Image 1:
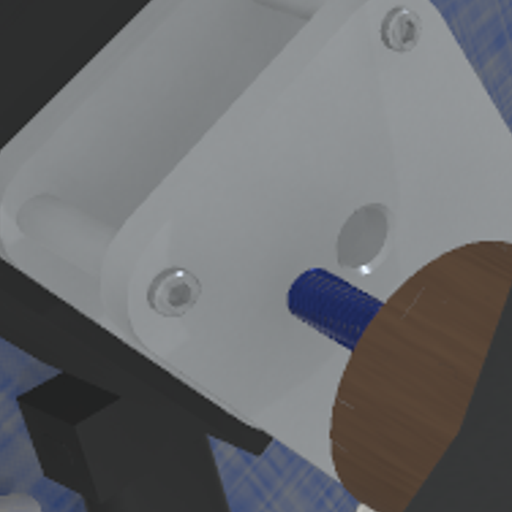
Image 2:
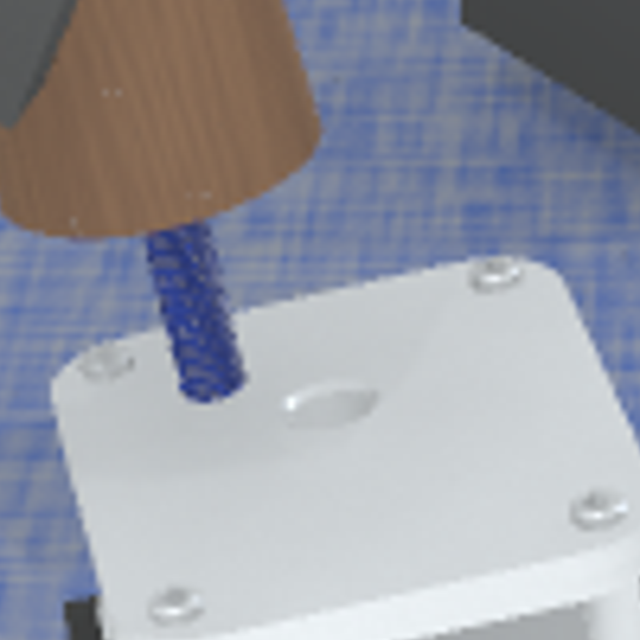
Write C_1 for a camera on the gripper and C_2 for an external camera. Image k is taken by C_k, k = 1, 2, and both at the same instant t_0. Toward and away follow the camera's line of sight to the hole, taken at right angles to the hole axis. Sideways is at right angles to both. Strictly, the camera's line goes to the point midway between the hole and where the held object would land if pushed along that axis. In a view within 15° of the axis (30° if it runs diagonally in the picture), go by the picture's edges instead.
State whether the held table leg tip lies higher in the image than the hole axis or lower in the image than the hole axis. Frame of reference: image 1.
Lower
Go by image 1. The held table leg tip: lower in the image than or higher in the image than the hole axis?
Lower
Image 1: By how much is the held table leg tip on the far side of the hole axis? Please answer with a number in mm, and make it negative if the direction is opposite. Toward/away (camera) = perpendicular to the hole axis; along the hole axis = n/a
-6.1
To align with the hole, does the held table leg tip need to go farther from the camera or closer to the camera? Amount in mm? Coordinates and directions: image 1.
Farther, 6.1 mm
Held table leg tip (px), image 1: (309, 292)
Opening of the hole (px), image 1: (367, 239)
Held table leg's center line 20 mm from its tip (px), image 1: (438, 368)
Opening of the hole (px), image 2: (329, 404)
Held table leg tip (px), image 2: (214, 387)
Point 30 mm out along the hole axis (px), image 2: (269, 93)
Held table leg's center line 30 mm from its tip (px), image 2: (138, 78)
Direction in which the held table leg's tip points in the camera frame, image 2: [0.23, 0.87, 0.44]
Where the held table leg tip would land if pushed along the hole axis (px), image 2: (219, 408)
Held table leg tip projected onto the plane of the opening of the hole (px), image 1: (296, 285)
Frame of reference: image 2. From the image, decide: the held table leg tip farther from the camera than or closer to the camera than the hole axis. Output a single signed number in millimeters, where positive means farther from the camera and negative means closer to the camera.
3.5
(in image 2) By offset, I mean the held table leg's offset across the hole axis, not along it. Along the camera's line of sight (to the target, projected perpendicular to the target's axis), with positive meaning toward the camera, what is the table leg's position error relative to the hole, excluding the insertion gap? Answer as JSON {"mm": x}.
{"mm": -3.5}
